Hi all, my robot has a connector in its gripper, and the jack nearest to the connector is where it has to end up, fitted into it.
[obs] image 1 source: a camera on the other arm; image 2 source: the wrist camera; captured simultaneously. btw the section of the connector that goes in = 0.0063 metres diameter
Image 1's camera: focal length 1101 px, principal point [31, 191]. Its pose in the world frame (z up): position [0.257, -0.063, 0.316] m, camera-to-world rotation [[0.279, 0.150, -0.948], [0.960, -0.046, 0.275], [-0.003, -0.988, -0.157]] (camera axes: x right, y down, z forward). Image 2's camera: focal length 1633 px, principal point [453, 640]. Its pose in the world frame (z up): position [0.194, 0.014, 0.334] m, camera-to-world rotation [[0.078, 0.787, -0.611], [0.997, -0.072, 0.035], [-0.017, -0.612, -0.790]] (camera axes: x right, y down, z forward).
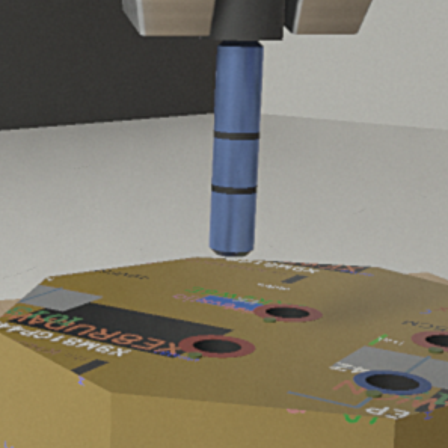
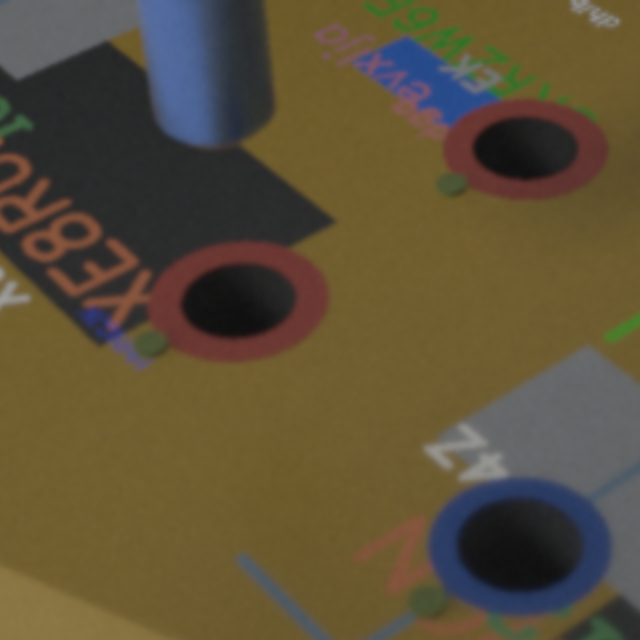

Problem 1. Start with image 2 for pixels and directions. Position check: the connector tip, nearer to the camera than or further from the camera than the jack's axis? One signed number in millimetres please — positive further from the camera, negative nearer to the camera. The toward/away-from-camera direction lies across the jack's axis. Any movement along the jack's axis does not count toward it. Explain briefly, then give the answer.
Image 2: bottom at [217, 123], jack at [238, 300]
Image 1: bottom at [231, 253], jack at [216, 346]
Let g be the gap along the axis, d the offset away from image 2's camera, and s the offset to the right in image 2
s ≈ 0.3 mm
In image 2 it looks 9.2 mm out along the axis: 0.77 g + 0.64 d = 9.2
In image 1 it looks 13.0 mm out along the axis: 0.96 g + 0.25 d + 0.15 s = 13.0
Solving: g = 14.2 mm, d = -2.7 mm
Answer: -2.7
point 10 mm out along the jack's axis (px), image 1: [218, 279]
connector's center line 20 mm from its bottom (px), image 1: [237, 112]
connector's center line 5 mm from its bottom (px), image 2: [206, 38]
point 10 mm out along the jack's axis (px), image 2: [217, 161]
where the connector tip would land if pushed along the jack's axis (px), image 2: [248, 328]
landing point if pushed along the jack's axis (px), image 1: [228, 351]
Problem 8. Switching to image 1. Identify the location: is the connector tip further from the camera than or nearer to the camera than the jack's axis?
nearer
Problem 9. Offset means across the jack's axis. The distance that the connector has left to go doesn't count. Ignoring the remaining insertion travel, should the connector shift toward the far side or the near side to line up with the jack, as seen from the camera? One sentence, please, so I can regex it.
It should shift toward the far side.
